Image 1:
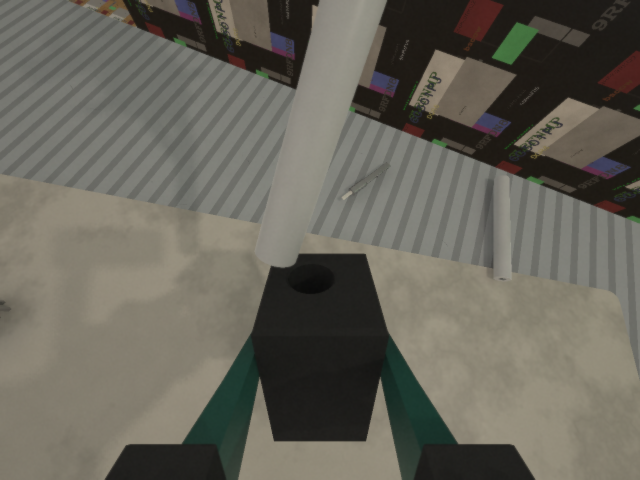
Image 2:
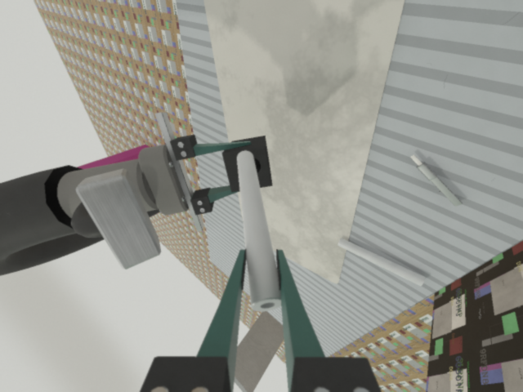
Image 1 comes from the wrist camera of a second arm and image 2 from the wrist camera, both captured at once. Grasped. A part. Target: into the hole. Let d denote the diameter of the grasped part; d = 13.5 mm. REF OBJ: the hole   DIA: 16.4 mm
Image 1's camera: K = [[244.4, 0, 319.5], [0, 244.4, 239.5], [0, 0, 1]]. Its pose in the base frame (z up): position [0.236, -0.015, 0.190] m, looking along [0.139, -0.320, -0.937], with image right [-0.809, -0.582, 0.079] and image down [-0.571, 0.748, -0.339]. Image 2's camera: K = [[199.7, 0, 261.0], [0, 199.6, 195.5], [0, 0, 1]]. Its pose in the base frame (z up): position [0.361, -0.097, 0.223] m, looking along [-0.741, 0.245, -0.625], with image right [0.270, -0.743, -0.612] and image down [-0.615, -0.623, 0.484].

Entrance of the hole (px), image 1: [311, 276]
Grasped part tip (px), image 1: [275, 254]
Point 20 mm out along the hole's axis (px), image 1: [310, 225]
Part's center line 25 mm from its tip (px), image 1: [298, 180]
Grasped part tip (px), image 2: [245, 158]
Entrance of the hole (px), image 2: [251, 166]
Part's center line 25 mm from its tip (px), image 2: [248, 176]
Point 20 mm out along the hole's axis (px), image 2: [250, 173]
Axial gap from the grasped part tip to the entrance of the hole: 10.9 mm
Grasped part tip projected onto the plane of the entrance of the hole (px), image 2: [246, 155]
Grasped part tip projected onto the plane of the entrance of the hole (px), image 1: [278, 281]
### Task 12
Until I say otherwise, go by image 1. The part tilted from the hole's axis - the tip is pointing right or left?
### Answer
Left
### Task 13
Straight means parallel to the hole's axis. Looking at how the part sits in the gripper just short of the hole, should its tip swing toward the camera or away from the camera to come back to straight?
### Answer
Its tip should swing 3° away from the camera.
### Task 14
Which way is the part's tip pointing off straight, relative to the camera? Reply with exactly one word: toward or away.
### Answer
toward
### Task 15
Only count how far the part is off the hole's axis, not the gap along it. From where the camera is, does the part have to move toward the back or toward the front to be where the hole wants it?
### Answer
back
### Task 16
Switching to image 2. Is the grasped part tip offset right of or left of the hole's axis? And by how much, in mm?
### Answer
4.5 mm left
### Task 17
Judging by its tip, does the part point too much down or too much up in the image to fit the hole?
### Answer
up
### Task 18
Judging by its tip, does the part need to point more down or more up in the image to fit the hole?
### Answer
down
